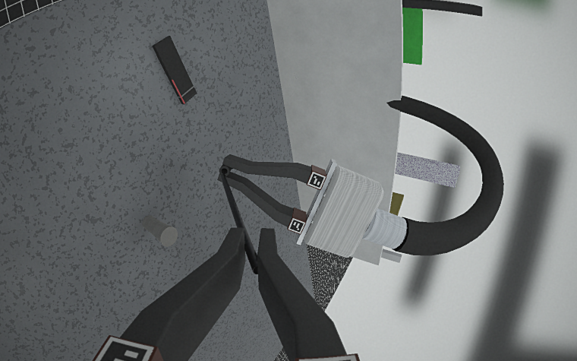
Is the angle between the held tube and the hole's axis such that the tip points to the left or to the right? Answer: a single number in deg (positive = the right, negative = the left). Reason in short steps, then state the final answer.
Tip at (223, 176)
50 mm back along its center line: (228, 193)
If it were straight, that would be at (212, 193)
The difference has a component of 15.6 px to the right
At about 1.1 px/mm, that's 15.6 / 1.1 = 14.2 mm
Its tail end leans asin(14.2 / 50) = 16° that way, so its tip points to the left
Answer: -16

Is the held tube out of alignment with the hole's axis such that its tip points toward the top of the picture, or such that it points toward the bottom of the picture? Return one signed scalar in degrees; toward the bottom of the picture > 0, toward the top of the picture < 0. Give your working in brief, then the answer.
Tip at (223, 176)
50 mm back along its center line: (228, 193)
If it were straight, that would be at (212, 193)
The difference has a component of 1.1 px toward the bottom of the picture
At about 1.06 px/mm, that's 1.1 / 1.06 = 1.0 mm
Its tail end leans asin(1.0 / 50) = 1° that way, so its tip points toward the top of the picture
Answer: -1

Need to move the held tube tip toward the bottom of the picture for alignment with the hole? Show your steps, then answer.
Tip at (223, 176), hole at (224, 171)
Gap along the axis ≈ 11.8 mm
Pushed straight in, it lands at (225, 173)
Its miss has a component of 2.0 px toward the bottom of the picture
Scale that way ≈ 0.88 px/mm
Offset = 2.0 / 0.88 = 2.3 mm
Answer: no
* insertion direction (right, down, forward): [-0.05, -0.27, 0.96]
